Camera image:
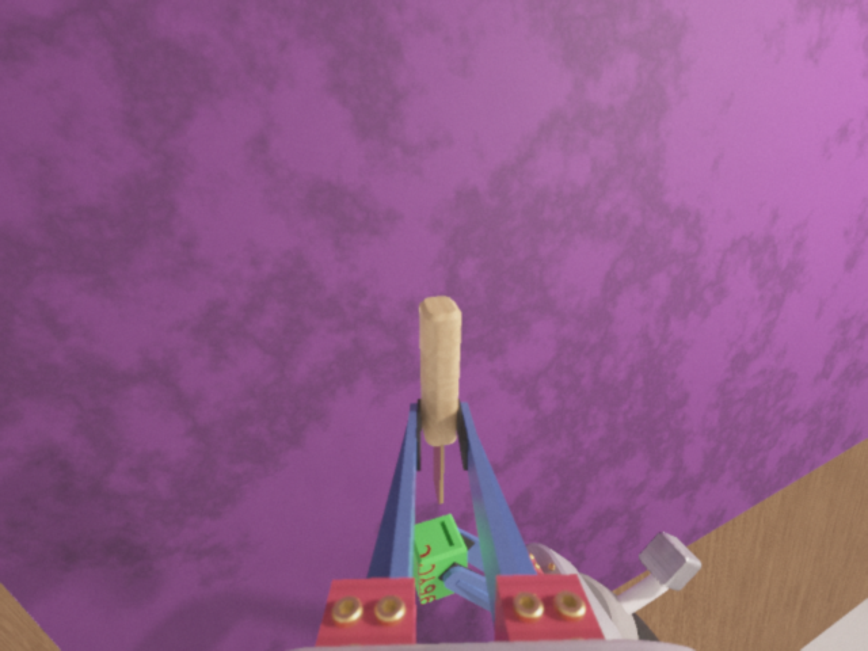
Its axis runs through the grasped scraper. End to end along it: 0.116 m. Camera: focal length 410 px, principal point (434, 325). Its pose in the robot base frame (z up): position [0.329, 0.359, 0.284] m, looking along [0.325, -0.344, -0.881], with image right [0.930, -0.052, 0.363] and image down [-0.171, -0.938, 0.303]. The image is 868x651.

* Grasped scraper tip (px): (437, 500)
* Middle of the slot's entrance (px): (446, 533)
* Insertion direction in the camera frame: [0.02, 0.91, 0.42]
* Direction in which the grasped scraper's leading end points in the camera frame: [0.00, 0.87, 0.50]
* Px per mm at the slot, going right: 1.8
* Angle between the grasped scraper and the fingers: 73°
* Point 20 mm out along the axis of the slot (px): (446, 507)
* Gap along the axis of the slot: 27.3 mm
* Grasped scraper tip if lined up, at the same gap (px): (446, 497)
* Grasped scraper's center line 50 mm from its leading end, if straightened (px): (436, 424)
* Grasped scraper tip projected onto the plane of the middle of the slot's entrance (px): (438, 536)

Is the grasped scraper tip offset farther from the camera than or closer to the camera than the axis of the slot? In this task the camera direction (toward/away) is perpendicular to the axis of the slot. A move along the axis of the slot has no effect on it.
Closer

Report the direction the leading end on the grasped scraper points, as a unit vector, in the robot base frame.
[0.01, -0.98, -0.18]

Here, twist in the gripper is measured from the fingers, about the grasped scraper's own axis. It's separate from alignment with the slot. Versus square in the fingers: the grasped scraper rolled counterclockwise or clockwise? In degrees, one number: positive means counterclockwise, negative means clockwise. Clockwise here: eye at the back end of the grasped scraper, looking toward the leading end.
12

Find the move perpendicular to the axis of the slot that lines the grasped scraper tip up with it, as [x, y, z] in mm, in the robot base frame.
[4.8, 0.0, 0.0]

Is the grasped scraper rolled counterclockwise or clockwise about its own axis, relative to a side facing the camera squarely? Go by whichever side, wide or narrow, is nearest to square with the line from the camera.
Counterclockwise

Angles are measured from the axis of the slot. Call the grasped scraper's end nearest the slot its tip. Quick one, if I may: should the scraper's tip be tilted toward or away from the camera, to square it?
Toward

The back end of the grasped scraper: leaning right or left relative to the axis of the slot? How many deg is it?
Right, 1°

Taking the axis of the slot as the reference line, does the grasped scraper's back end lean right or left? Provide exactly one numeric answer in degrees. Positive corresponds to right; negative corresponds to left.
1

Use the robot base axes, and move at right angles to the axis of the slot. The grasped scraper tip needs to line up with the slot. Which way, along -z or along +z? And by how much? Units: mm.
0.0 mm

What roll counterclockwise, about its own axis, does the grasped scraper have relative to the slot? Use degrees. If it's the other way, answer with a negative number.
-6

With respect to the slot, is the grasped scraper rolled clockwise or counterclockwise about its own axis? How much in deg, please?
Clockwise, 6°
